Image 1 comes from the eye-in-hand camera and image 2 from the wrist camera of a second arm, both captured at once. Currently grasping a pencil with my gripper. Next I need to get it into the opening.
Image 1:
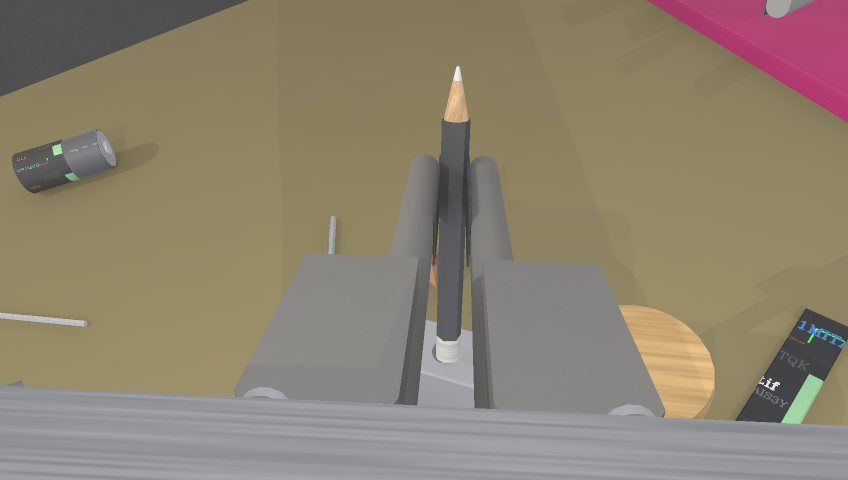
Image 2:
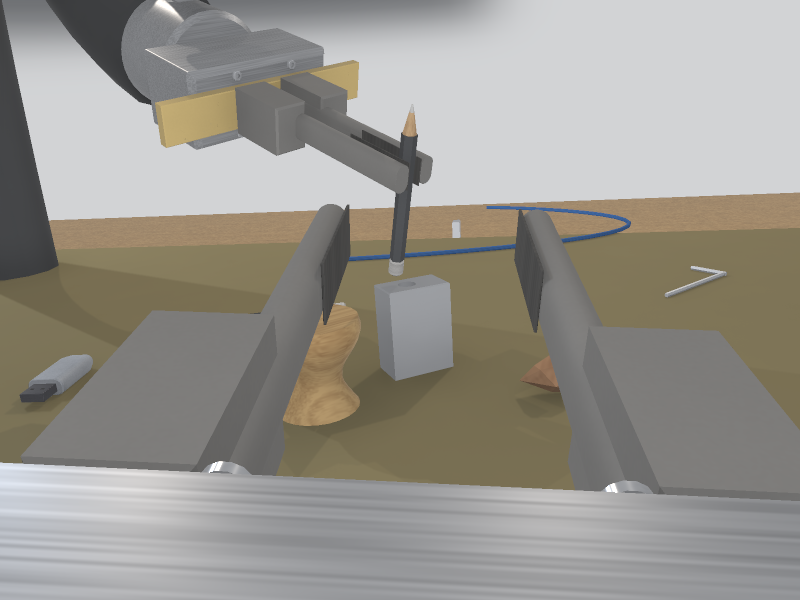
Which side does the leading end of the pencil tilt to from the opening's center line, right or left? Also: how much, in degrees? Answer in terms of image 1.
12° left
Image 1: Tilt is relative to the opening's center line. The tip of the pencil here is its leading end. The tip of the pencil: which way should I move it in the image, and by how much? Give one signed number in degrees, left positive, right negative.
-12°
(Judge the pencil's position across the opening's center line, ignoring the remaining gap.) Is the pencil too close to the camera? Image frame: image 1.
Yes.
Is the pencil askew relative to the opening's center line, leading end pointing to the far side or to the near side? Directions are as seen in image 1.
near side
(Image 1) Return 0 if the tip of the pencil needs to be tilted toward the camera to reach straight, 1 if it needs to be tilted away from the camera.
1
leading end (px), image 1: (447, 358)
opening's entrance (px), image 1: (446, 350)
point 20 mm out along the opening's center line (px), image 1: (437, 312)
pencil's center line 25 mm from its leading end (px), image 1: (450, 287)
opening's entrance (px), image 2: (406, 284)
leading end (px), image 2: (395, 273)
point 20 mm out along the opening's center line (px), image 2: (404, 244)
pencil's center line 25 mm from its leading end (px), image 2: (399, 230)
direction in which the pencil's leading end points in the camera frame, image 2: [-0.09, 0.79, 0.60]
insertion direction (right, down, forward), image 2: [0.06, 0.95, 0.30]
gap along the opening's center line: 5.1 mm
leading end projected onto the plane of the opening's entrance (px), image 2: (396, 282)
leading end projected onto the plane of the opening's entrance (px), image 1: (449, 367)
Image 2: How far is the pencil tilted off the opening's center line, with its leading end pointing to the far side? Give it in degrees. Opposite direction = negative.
20
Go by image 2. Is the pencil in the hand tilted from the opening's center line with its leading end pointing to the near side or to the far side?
far side
